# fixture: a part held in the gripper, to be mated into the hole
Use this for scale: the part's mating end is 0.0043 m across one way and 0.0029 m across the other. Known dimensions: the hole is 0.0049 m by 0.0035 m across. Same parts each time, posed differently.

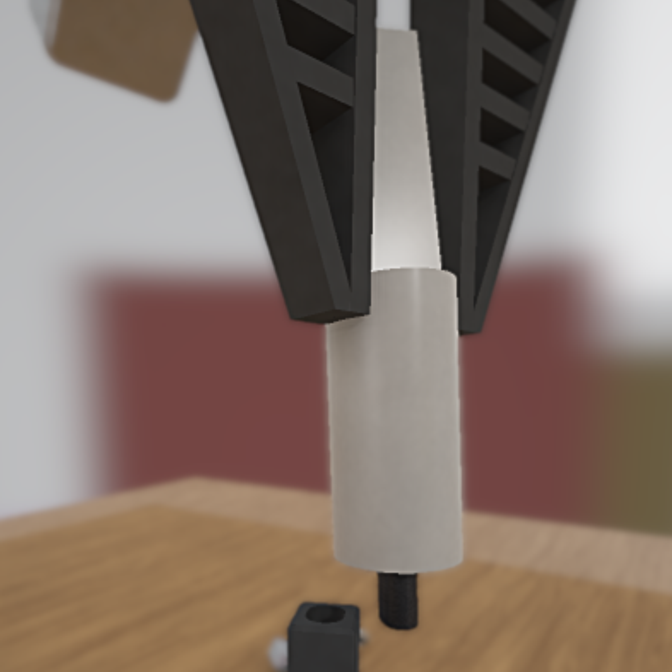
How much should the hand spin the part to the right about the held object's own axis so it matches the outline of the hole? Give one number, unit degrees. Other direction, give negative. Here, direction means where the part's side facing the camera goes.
-22
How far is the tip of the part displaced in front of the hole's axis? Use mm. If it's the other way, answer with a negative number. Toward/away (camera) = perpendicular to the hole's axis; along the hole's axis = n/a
2
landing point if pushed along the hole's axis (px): (398, 625)

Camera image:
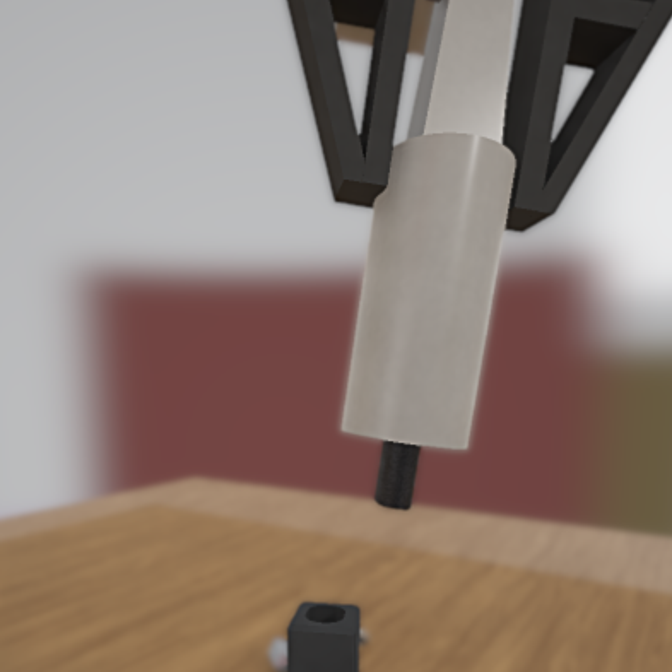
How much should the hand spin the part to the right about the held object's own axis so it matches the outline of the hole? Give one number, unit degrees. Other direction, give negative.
-15
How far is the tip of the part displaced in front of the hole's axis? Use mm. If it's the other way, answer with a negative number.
1
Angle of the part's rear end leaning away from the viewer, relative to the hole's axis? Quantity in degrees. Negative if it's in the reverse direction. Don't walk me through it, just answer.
-2
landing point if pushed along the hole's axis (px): (390, 620)

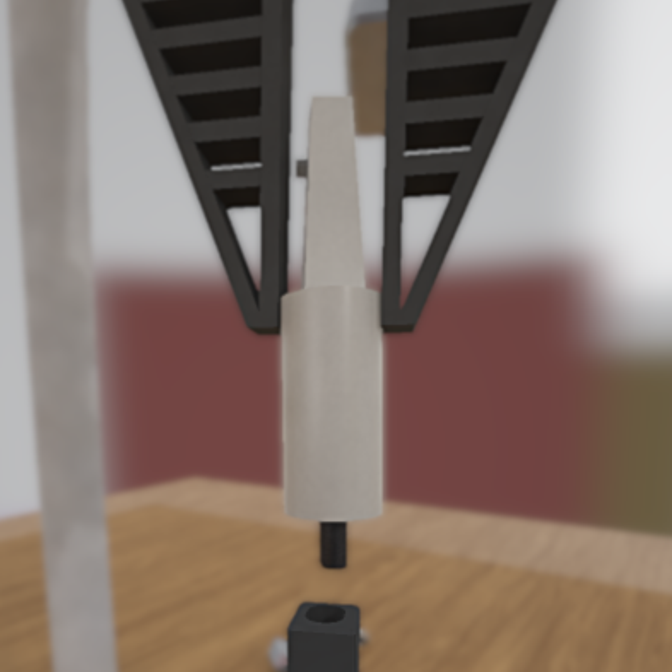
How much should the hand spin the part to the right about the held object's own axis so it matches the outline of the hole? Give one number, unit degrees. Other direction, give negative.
-13
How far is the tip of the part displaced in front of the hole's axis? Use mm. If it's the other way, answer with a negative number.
-10
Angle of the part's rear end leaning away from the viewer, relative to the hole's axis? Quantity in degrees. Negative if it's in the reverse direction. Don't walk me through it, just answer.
-1
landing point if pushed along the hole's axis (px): (333, 583)

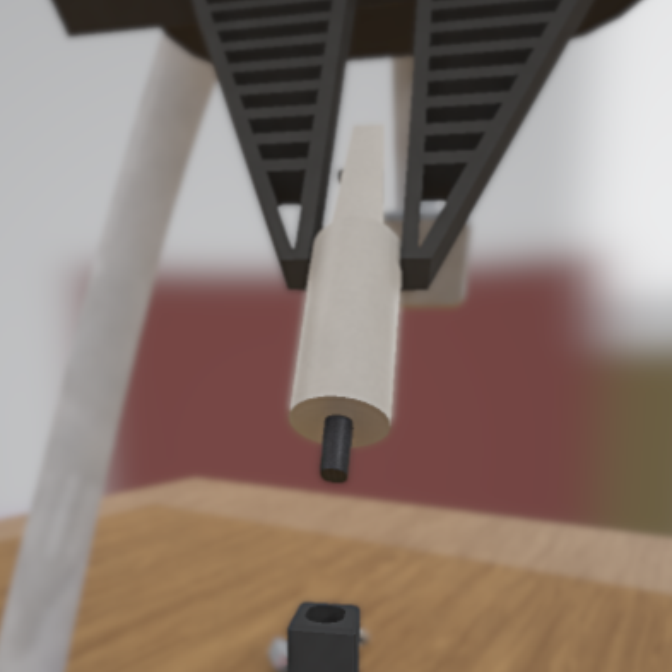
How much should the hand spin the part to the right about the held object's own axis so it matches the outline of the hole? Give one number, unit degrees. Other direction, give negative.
0
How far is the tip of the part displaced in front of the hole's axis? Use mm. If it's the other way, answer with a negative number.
-5
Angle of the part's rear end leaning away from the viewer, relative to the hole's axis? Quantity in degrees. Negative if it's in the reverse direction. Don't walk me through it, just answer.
26
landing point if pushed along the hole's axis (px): (332, 595)

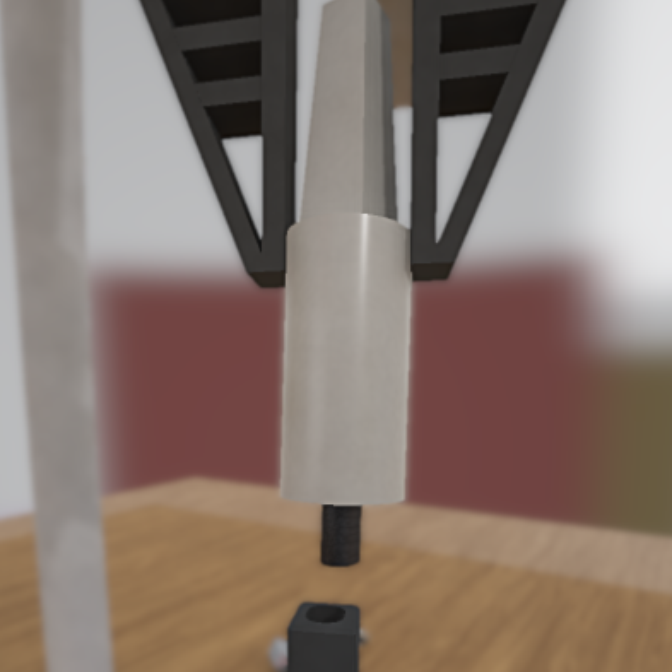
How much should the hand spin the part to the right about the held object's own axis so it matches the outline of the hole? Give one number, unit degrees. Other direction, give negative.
24
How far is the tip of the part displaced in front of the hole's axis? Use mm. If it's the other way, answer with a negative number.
1
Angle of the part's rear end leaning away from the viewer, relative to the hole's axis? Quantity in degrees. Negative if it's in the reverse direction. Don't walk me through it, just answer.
1
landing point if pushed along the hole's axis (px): (339, 617)

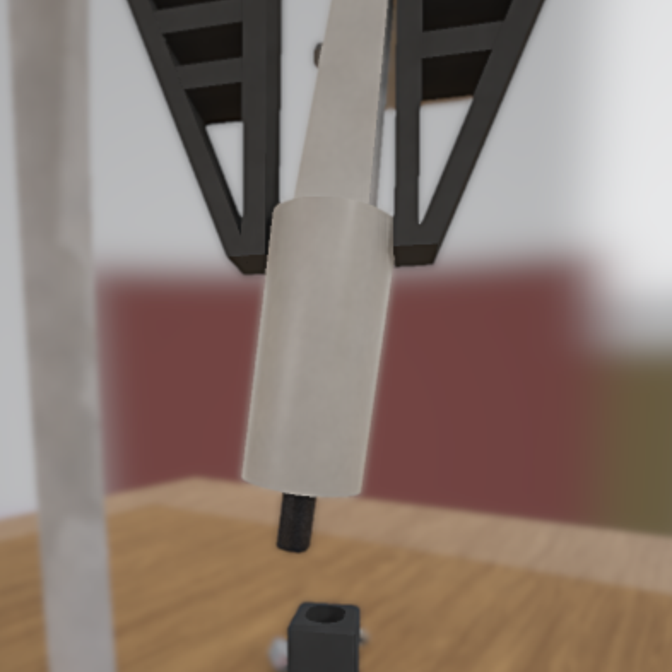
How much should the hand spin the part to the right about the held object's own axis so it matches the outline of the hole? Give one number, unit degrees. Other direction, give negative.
2
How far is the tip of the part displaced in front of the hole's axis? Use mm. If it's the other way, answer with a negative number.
0
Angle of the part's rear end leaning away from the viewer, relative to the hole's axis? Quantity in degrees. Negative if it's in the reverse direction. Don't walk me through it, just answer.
-3
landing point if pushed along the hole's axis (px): (292, 614)

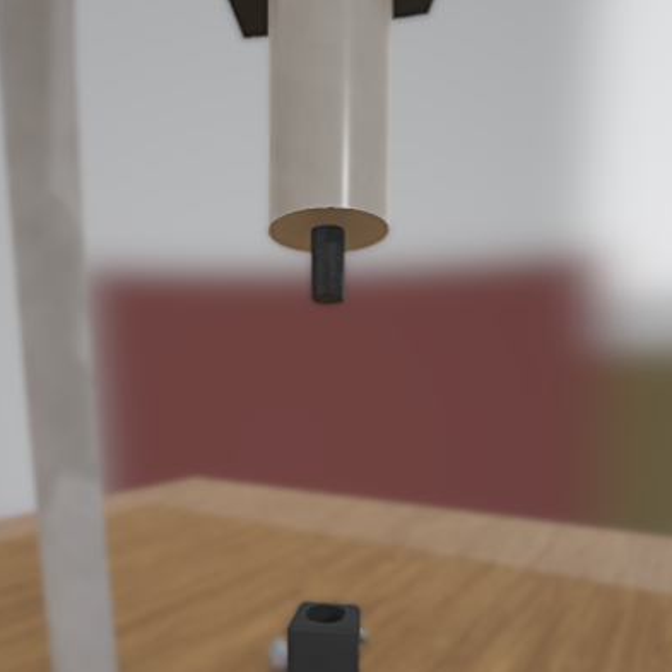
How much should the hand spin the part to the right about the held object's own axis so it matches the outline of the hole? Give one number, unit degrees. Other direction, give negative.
0
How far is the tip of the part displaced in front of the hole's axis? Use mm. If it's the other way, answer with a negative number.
0
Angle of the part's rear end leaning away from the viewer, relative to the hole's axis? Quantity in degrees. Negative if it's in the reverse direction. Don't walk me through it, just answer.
0
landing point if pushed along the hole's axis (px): (325, 613)

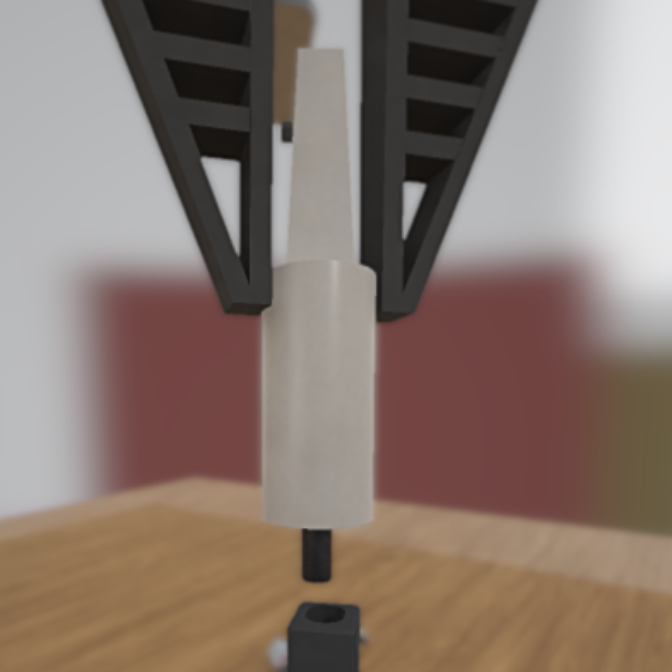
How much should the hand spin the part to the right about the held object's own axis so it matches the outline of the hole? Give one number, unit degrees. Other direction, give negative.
-10
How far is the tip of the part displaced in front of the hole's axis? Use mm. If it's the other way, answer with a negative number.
-3
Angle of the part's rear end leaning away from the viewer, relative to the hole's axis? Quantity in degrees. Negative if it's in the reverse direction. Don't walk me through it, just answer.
0
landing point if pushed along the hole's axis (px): (316, 603)
